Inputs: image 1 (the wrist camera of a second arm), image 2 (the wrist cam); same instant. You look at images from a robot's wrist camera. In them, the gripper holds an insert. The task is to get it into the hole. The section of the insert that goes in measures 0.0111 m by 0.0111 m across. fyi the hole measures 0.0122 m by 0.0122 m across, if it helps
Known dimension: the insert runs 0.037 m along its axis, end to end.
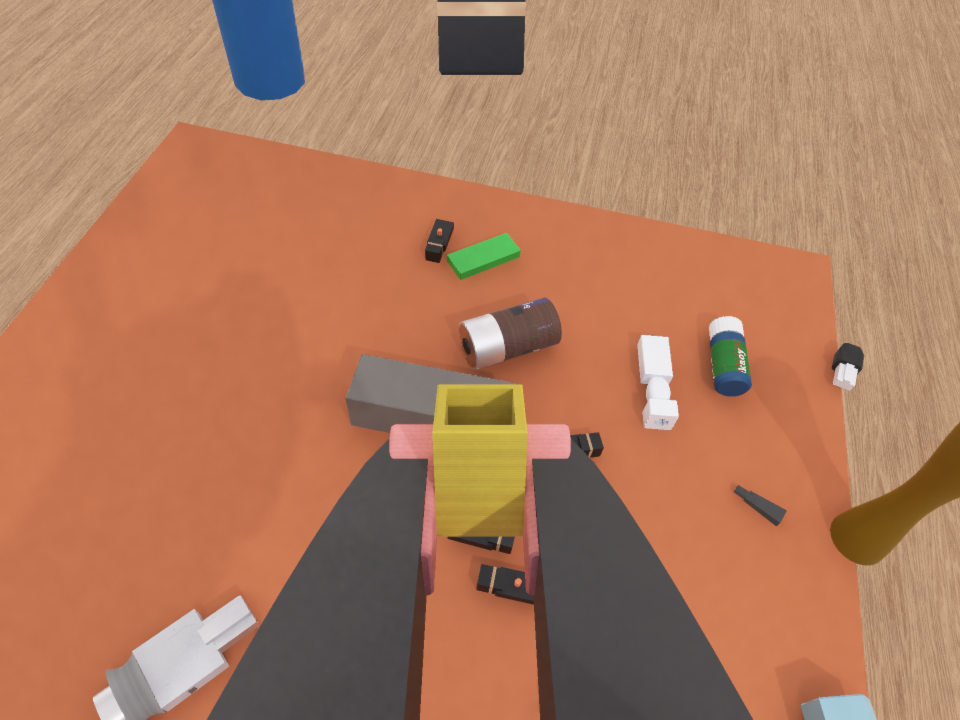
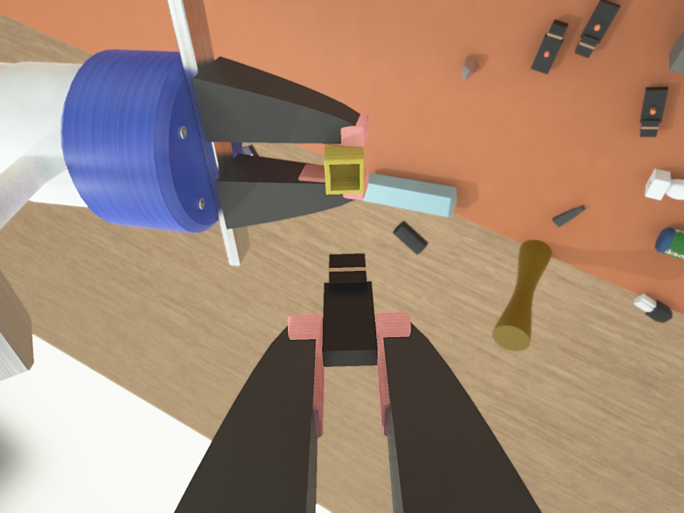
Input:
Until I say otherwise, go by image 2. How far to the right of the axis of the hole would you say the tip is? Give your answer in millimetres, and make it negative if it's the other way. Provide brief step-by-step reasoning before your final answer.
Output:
Tip at (347, 266), hole at (344, 177)
Gap along the axis ≈ 55.1 mm
Pushed straight in, it lands at (344, 178)
Its miss has a component of 0.0 px left
Scale that way ≈ 2.46 px/mm
Offset = 0.0 / 2.46 = 0.0 mm
Final answer: 0.0
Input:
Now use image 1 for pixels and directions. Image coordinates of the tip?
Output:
(481, 71)
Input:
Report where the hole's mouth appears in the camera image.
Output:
(479, 405)
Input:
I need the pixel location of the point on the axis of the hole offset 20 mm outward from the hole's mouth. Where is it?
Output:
(479, 302)
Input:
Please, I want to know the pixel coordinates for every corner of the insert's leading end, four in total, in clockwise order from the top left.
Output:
(445, 67), (517, 67), (521, 75), (441, 75)
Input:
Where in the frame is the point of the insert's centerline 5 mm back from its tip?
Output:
(481, 31)
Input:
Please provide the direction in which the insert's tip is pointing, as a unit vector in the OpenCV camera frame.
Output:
[0.00, 0.88, 0.48]
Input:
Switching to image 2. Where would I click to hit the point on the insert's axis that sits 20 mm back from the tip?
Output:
(348, 312)
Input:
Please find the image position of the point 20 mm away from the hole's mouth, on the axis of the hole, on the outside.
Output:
(345, 204)
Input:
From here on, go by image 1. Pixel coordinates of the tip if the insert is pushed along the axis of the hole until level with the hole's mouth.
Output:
(481, 406)
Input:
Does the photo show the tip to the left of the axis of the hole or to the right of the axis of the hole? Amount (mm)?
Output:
0.2 mm right
